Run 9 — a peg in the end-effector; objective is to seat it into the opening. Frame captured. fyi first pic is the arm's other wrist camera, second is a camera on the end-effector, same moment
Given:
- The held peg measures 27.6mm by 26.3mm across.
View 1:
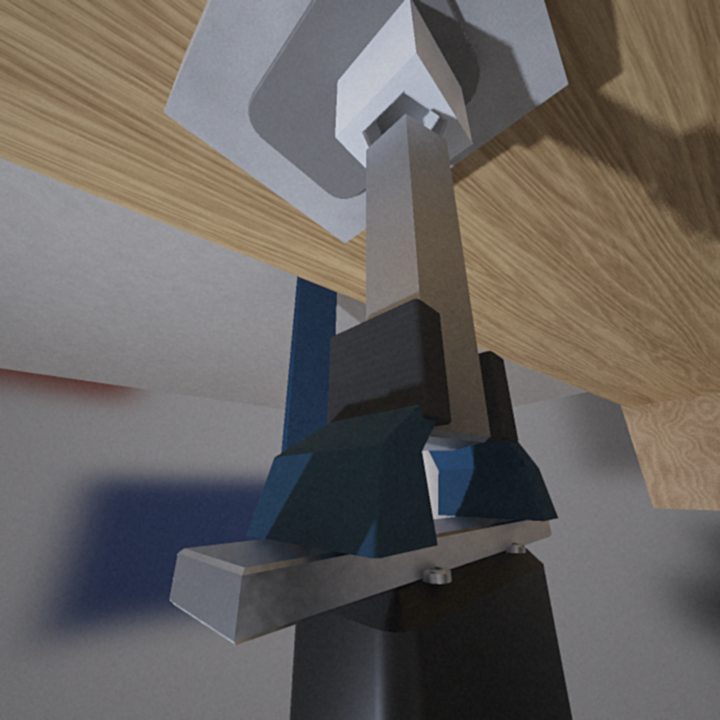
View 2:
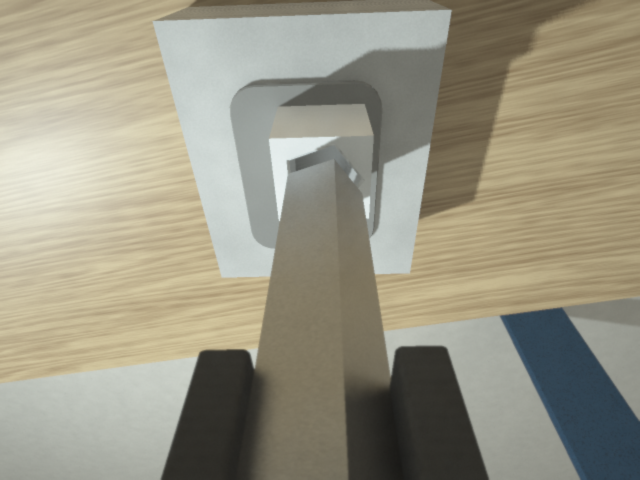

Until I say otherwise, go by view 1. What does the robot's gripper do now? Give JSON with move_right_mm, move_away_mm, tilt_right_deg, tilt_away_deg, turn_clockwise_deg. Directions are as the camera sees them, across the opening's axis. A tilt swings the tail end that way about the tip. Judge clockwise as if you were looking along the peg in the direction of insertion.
{"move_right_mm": 0.1, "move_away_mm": 0.1, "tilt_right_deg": 0, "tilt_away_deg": 0, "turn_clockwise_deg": 0}
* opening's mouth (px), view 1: [404, 140]
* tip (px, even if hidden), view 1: [405, 155]
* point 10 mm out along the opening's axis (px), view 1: [406, 159]
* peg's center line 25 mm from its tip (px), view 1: [409, 206]
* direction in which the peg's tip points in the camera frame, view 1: [0.01, -0.92, 0.38]
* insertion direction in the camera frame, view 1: [0.00, -0.93, 0.38]
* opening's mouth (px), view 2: [322, 181]
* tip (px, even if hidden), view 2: [322, 192]
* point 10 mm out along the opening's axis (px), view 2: [322, 195]
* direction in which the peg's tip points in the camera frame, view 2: [0.01, -0.61, 0.79]
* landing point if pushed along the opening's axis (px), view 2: [322, 181]
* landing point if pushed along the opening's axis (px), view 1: [404, 140]
